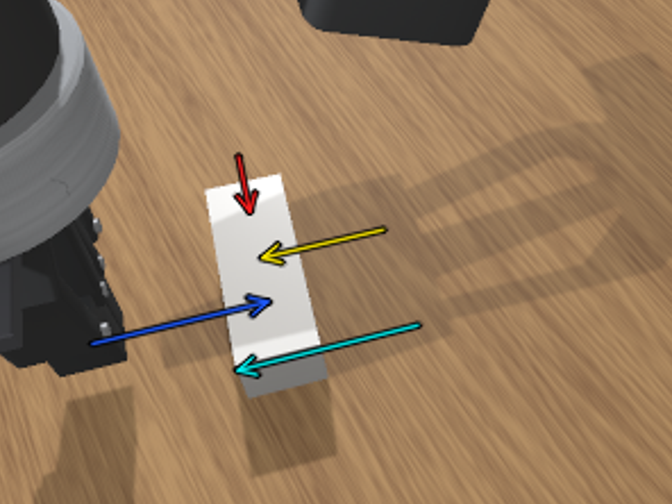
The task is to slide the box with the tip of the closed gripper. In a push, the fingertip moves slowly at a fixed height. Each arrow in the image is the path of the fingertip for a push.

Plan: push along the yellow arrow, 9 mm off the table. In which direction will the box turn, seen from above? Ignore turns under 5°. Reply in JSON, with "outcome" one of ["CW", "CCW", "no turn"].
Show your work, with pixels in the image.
The push goes from (383, 229) to (262, 257).
In the image, it goes mostly left.
The center of mass is at (264, 281). Projected to the push's height, it's at (266, 285).
The push's line passes above the center of mass.
Pushing left, above the center of mass, turns it counterclockwise.
Answer: {"outcome": "CCW"}
